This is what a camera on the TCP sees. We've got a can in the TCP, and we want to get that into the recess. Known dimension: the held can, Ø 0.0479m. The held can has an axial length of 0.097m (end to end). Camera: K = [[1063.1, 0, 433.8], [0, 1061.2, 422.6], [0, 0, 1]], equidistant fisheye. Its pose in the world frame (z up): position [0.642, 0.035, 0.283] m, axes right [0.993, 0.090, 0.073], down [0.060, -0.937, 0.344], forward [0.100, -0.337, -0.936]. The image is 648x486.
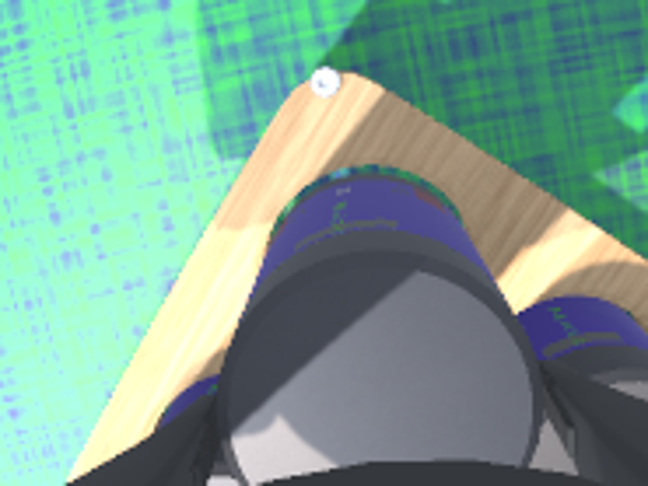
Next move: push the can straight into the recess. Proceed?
Yes. It's lined up and straight, so guide it straight in.
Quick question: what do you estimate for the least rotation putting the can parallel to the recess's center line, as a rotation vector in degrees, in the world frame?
[0, 0, 0]
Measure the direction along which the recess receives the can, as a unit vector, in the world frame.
[0.00, 0.00, -1.00]
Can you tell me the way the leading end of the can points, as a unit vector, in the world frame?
[0.00, 0.00, -1.00]
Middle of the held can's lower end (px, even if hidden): (370, 275)
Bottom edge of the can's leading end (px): (371, 365)
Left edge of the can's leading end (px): (275, 277)
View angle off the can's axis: 12 degrees
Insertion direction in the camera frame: [-0.07, -0.34, 0.94]
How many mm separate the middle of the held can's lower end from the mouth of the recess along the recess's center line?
Can't tell exactly from nearly end-on: probably 0 to 9 mm. A look from the side would settle it.
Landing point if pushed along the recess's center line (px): (370, 272)
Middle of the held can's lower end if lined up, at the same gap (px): (370, 275)
